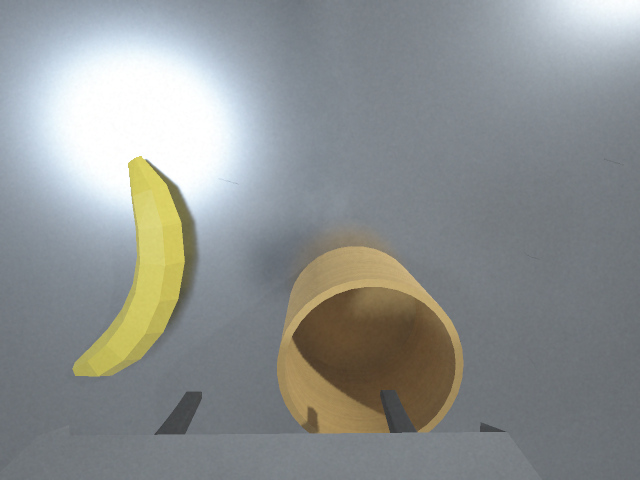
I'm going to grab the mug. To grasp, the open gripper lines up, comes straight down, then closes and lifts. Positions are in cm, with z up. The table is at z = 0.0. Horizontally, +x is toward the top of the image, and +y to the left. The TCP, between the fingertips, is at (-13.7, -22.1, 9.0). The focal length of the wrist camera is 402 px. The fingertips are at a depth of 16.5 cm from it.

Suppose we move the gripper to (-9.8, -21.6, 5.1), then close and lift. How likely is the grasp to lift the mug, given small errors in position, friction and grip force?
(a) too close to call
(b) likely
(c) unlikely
a
